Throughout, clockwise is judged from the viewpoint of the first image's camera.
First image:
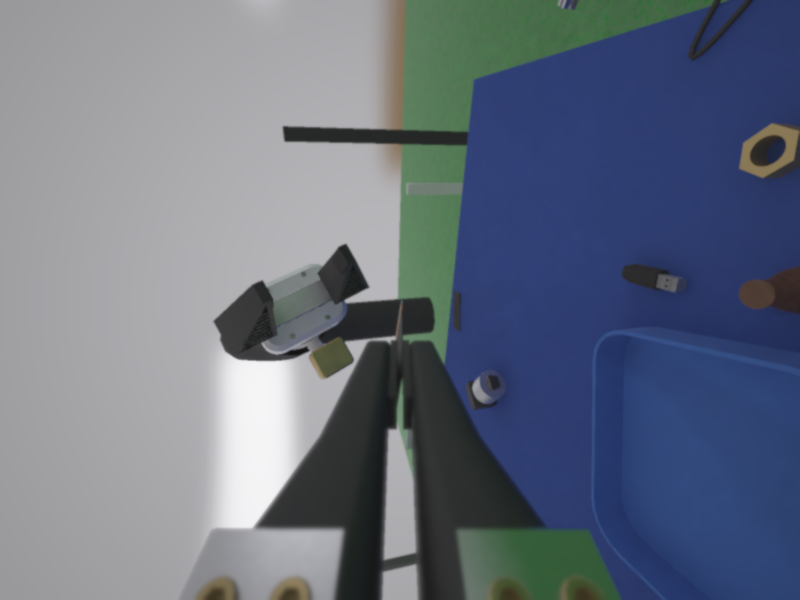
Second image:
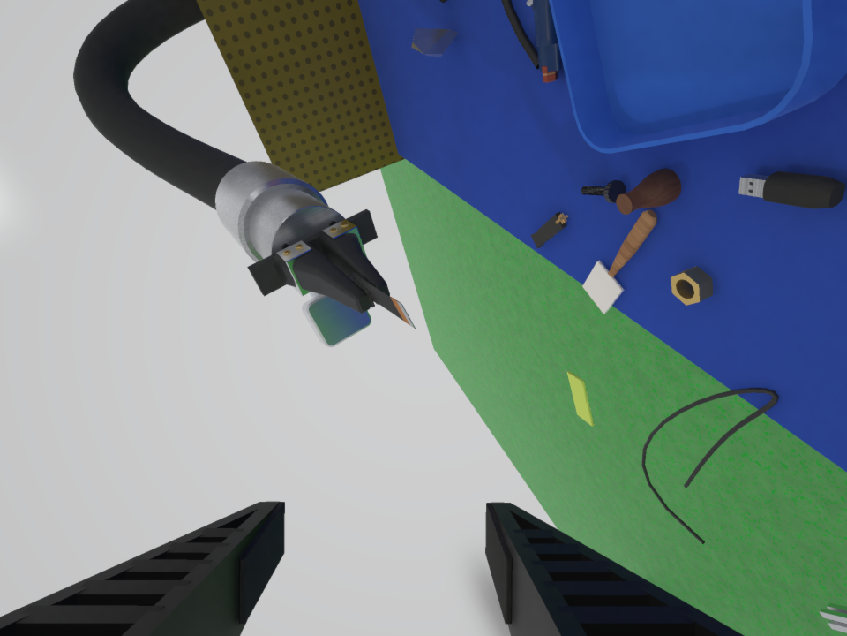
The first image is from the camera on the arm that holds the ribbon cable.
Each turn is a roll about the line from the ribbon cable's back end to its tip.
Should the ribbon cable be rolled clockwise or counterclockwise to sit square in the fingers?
Counterclockwise

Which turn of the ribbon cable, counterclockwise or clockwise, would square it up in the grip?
Counterclockwise
